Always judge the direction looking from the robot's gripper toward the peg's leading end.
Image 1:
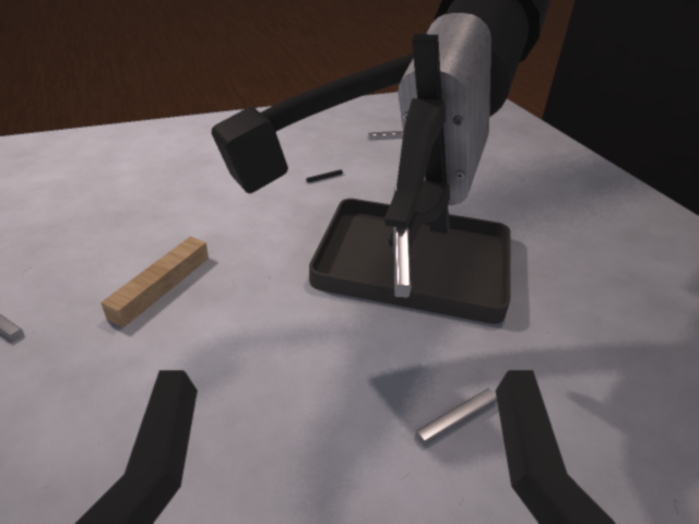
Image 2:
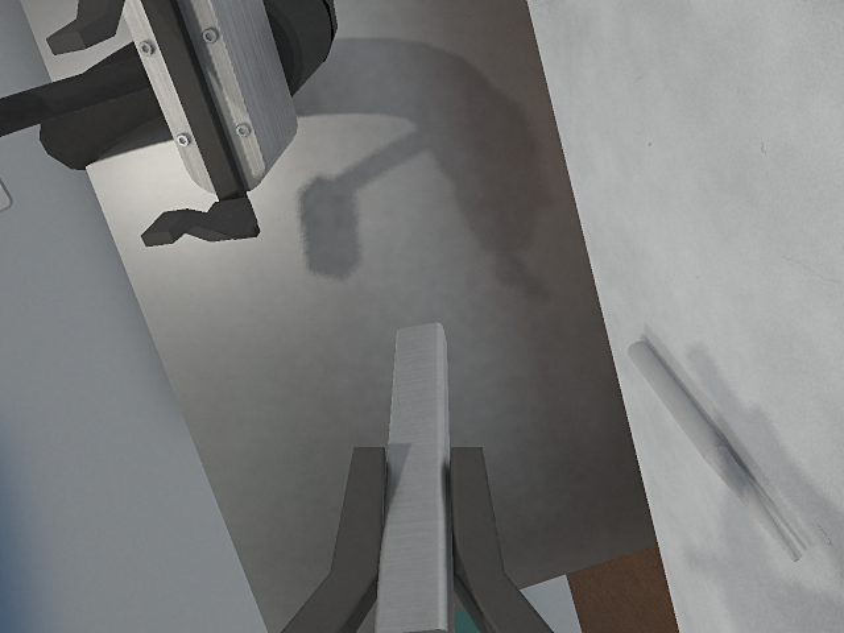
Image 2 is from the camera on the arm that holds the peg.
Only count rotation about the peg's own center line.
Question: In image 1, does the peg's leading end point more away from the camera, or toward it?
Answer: toward
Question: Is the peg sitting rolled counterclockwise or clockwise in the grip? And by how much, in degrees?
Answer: counterclockwise, 13 degrees
